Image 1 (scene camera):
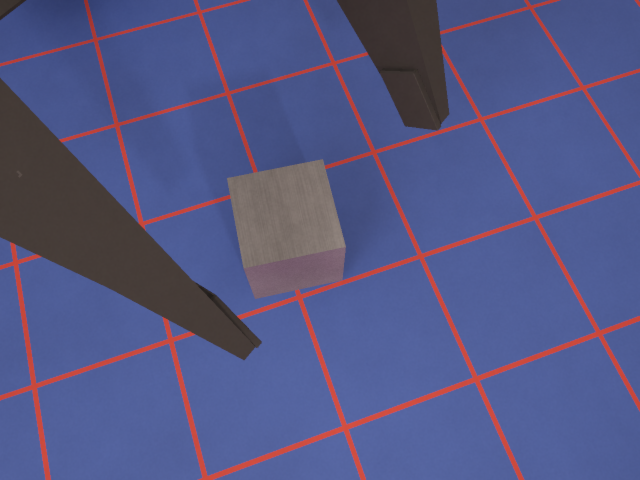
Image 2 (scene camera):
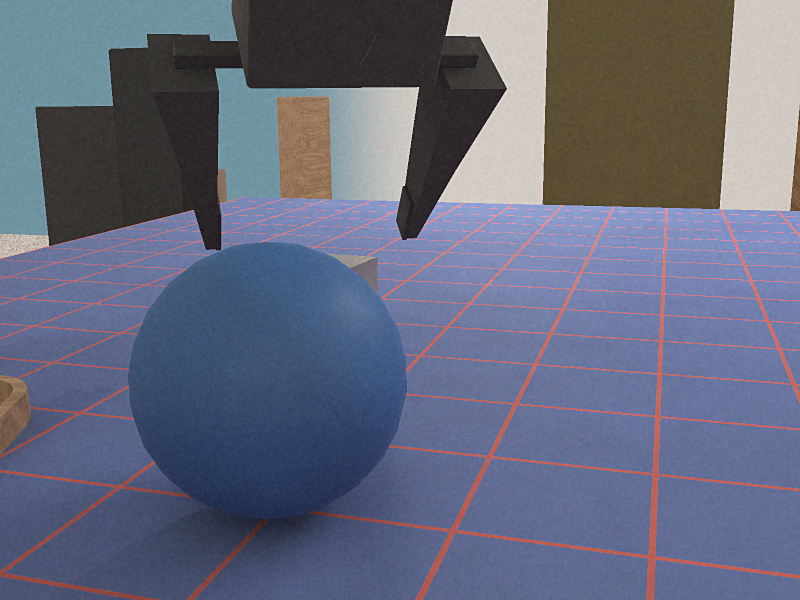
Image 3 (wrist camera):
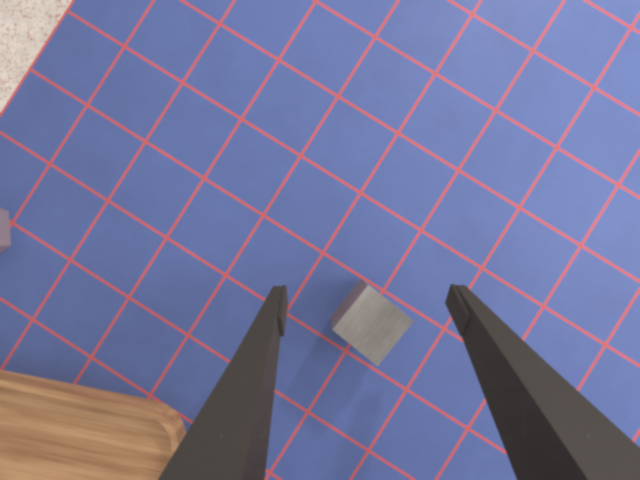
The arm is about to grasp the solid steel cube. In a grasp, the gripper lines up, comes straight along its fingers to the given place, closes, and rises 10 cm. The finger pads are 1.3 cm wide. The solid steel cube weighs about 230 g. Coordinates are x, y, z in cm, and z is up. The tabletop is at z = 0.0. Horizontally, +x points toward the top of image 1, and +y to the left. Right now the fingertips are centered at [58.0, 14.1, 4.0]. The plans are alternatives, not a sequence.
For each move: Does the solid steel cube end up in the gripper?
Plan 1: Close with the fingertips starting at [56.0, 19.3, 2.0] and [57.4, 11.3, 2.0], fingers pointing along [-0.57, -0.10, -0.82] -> Yes.
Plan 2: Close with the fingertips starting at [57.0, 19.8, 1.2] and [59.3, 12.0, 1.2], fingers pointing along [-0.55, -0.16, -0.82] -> Yes.
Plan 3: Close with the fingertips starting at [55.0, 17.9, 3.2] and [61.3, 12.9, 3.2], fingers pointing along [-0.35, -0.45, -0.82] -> No.
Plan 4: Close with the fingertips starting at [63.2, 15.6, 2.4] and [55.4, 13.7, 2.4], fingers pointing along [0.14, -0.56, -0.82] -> Yes.
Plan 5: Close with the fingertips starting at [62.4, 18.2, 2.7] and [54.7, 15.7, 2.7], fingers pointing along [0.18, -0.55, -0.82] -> Yes.
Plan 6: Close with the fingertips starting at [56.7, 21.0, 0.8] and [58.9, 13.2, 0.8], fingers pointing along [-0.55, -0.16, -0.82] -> Yes.
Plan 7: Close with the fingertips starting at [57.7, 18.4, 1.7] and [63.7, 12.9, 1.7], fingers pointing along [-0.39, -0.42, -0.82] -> No.
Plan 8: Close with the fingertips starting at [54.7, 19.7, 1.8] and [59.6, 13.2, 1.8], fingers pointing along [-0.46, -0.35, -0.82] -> Yes.
